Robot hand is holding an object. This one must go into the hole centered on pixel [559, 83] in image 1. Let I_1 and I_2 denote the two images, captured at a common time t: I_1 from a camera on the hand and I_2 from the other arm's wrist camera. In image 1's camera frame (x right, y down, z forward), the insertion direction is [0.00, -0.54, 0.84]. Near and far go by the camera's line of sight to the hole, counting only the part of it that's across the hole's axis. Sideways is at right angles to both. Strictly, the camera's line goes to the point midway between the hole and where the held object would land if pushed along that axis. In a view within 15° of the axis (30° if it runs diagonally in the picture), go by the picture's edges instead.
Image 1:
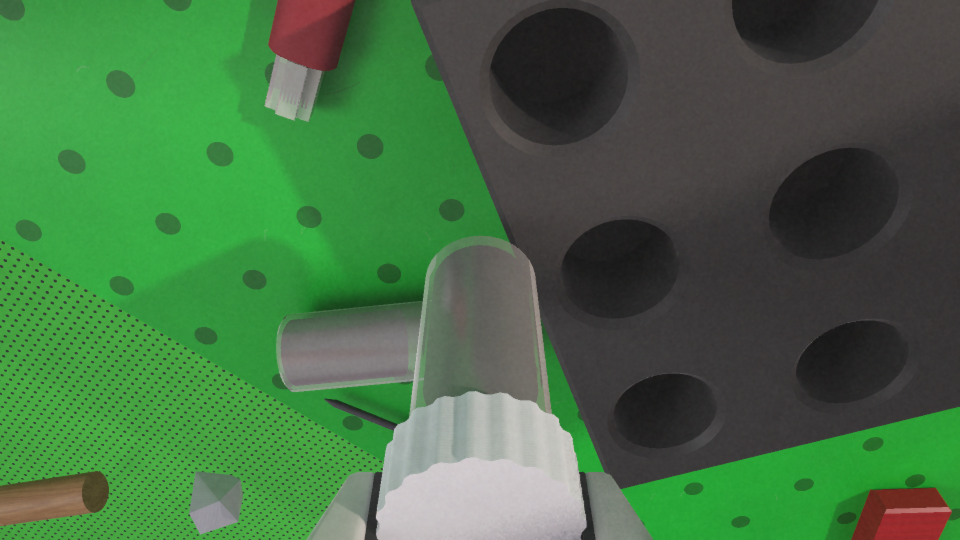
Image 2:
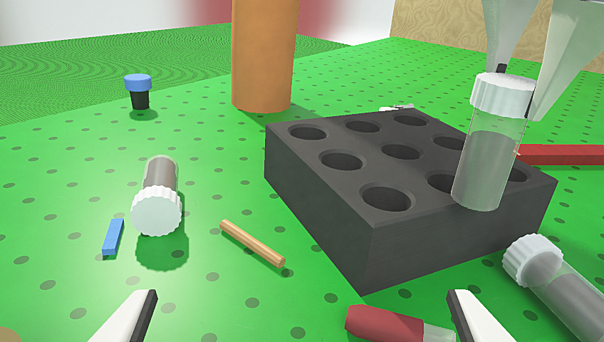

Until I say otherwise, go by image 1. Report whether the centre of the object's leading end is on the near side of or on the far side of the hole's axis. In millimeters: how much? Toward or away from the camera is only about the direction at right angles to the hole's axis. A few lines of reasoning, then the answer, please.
Image 1: tip at (480, 280), hole at (559, 83)
Image 2: tip at (473, 200), hole at (387, 195)
Let g be the gap along the axis, d the offset away from image 1's camera, and s the offset to the right in image 1
s ≈ -20.5 mm
In image 1 it looks 34.8 mm out along the axis: 0.33 g + 0.92 d + 0.21 s = 34.8
In image 2 it looks 6.9 mm out along the axis: 0.87 g + 0.23 d + 0.43 s = 6.9
Solving: g = 7.5 mm, d = 39.8 mm
Answer: far side, 39.8 mm

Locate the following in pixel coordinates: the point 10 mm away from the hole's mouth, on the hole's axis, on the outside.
(564, 100)

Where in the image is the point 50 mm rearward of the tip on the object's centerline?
(480, 453)

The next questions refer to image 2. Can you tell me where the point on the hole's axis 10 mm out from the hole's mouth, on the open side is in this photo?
(390, 180)

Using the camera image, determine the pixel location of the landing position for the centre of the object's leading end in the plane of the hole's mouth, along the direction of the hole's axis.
(470, 211)

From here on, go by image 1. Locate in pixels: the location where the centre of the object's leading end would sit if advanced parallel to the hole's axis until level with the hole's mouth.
(480, 262)

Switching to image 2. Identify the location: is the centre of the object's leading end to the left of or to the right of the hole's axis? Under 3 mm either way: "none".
right

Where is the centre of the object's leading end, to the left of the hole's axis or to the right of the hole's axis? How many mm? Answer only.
right, 44.3 mm
